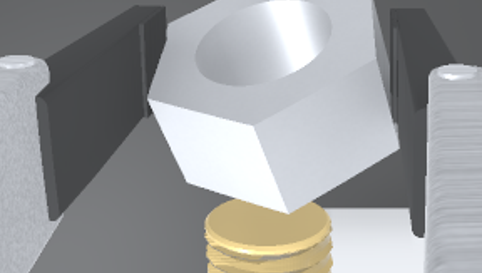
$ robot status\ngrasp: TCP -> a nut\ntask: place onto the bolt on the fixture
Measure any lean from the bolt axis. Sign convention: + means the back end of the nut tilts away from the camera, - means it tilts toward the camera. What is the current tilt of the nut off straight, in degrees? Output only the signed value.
-21

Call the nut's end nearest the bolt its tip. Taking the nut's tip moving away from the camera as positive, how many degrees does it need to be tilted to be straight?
-21°

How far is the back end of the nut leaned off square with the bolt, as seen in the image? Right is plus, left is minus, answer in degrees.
-14°

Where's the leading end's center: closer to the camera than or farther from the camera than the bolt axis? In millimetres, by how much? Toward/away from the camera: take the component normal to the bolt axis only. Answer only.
6.9 mm farther

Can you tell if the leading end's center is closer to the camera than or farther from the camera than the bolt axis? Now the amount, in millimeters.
6.9 mm farther
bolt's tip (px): (267, 218)
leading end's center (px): (293, 126)
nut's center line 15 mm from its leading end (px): (271, 64)
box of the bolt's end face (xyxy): [208, 194, 327, 246]
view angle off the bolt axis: 64°
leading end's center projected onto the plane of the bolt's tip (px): (294, 202)
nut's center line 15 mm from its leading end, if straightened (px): (291, 49)
